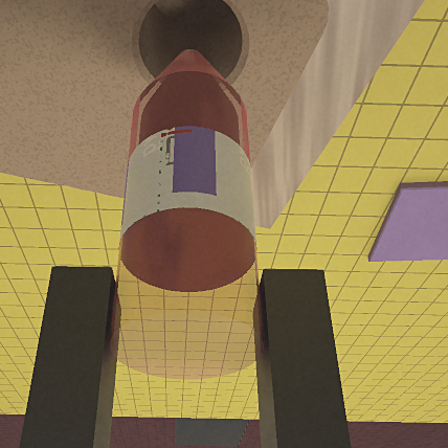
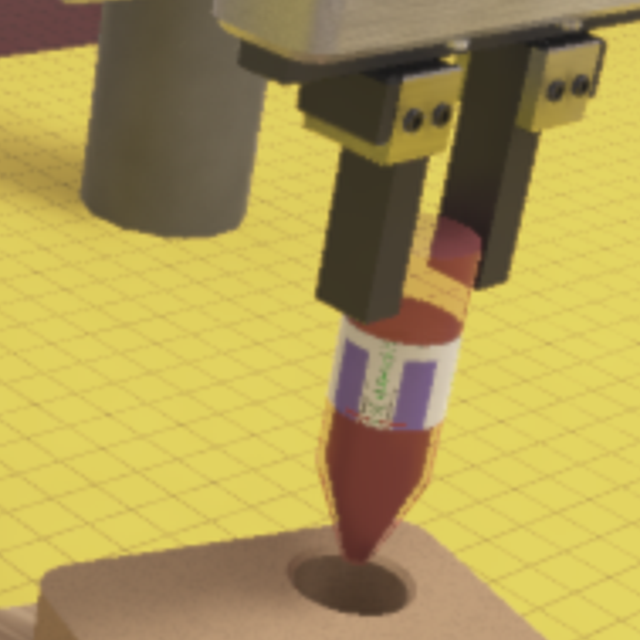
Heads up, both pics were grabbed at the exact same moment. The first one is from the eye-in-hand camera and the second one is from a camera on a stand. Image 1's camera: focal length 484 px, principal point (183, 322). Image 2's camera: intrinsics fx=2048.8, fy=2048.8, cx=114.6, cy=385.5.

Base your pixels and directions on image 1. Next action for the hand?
It's lined up and straight, so slide it straight in.
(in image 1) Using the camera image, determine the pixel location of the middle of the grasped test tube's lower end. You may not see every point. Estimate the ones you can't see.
(190, 61)
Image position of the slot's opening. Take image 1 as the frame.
(190, 49)
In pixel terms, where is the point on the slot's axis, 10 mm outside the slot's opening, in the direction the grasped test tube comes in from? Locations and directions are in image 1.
(190, 74)
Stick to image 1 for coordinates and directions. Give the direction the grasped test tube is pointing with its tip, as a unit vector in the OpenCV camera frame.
[0.02, -0.87, 0.49]
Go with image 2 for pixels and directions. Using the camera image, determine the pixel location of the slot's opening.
(351, 579)
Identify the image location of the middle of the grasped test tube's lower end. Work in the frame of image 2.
(355, 557)
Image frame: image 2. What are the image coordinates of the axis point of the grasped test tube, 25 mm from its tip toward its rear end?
(375, 457)
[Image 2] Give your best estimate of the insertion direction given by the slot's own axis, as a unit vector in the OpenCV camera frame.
[-0.11, 0.89, 0.44]
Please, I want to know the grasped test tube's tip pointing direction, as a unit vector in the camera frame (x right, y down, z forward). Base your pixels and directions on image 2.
[-0.12, 0.89, 0.45]
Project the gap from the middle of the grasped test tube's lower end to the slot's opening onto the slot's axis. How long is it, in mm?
5.4 mm
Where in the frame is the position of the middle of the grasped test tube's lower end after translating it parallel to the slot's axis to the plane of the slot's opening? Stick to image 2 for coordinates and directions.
(350, 579)
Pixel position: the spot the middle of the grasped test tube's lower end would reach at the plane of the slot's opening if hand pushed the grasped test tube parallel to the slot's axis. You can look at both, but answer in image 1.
(190, 48)
